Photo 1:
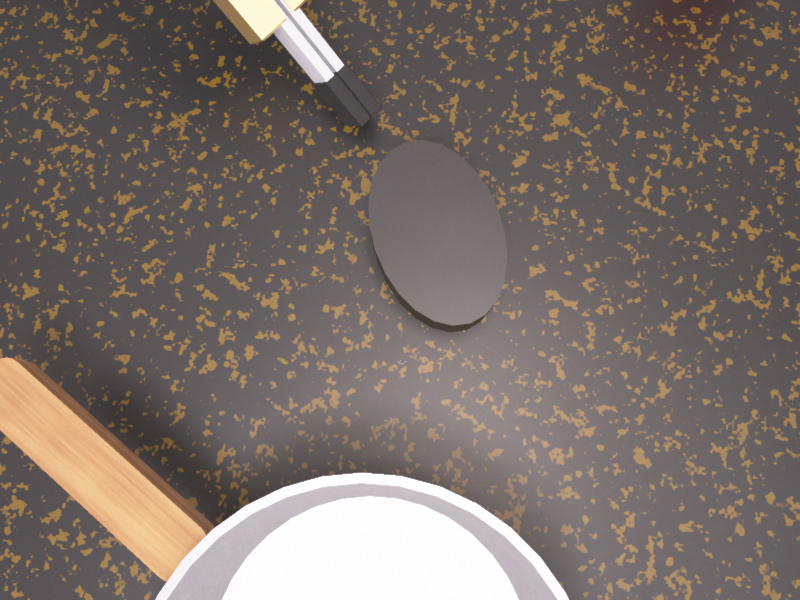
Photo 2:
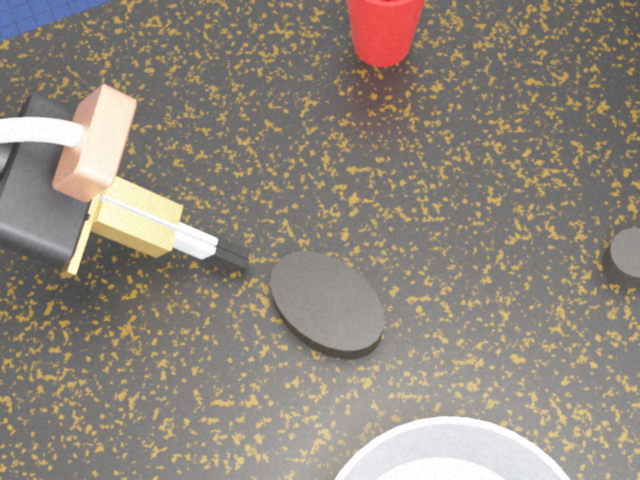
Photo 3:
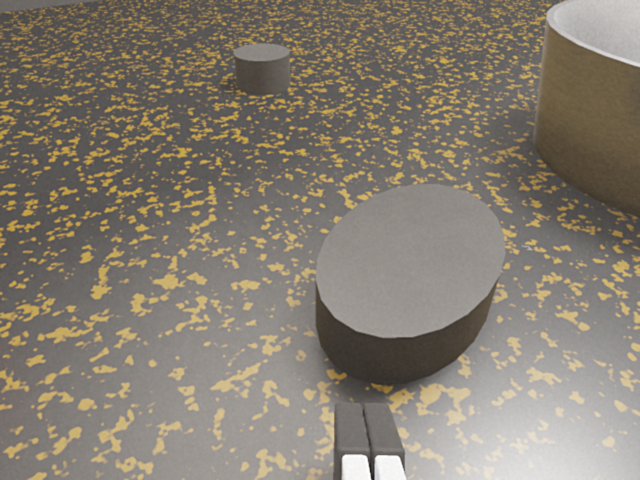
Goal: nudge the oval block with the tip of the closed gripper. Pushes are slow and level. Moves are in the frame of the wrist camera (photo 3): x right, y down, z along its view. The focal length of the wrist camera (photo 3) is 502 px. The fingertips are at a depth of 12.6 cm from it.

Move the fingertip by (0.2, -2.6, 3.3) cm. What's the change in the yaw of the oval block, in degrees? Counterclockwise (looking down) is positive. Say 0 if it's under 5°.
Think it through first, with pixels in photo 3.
The push goes from (361, 444) to (359, 321).
In photo 3, it goes mostly up.
The center of mass is at (410, 269).
The push's line passes left of the center of mass.
Pushing up, left of the center of mass, turns it clockwise.
Answer: -9
